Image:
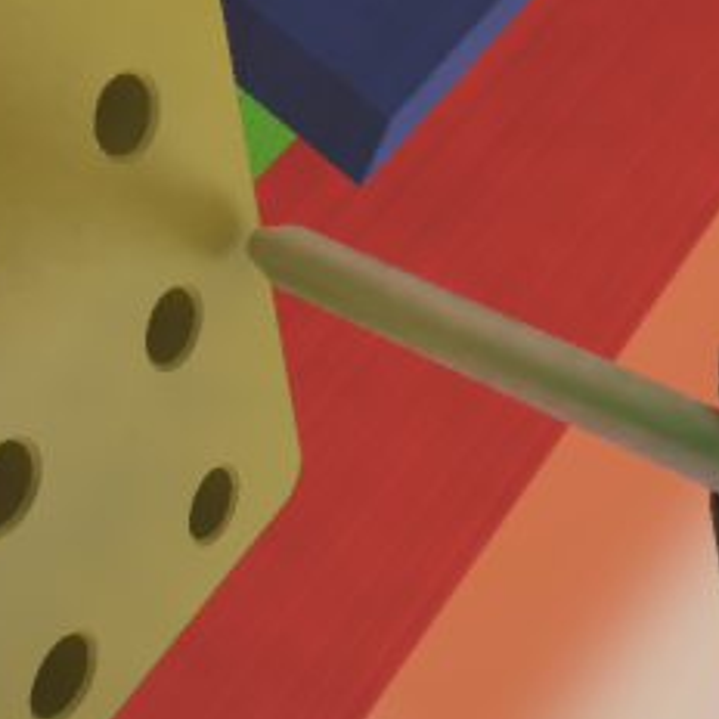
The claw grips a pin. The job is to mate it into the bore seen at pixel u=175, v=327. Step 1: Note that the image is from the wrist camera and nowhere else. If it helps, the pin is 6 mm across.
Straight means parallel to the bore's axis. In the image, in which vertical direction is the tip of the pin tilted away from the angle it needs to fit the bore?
Up

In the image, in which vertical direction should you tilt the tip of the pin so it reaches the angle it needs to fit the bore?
Down

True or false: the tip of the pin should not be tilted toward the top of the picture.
True

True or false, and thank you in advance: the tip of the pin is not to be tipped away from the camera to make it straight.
False

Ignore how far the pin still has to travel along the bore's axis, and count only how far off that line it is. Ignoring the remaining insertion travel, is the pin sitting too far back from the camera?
Yes.

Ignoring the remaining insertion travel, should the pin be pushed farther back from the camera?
No.

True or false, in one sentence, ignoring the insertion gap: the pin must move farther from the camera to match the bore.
False, it must not move farther from the camera.

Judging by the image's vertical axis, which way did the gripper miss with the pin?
Up

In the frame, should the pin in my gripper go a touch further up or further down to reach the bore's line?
down

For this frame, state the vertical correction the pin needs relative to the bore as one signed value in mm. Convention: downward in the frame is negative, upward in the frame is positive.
-9.3 mm
